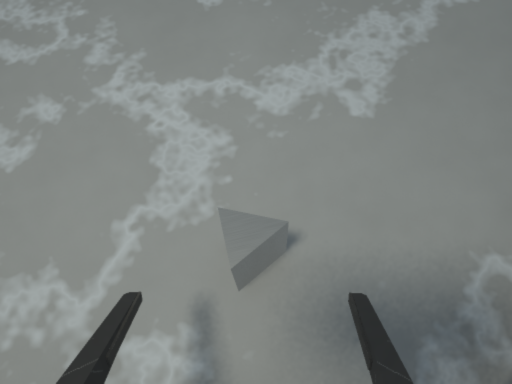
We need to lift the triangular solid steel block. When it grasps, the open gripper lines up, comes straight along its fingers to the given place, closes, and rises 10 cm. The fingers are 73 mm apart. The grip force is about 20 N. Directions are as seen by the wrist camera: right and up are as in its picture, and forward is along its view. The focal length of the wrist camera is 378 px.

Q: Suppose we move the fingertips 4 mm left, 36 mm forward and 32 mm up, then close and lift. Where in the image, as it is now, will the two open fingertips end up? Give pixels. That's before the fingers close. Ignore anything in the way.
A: [156, 203] and [319, 202]

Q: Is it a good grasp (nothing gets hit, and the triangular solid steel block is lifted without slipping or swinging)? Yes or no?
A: No

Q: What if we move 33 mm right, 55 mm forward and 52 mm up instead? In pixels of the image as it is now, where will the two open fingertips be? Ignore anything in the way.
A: [241, 162] and [388, 160]

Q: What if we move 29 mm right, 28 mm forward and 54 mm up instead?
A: [229, 152] and [401, 150]

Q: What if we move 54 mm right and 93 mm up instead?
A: [294, 35] and [503, 30]
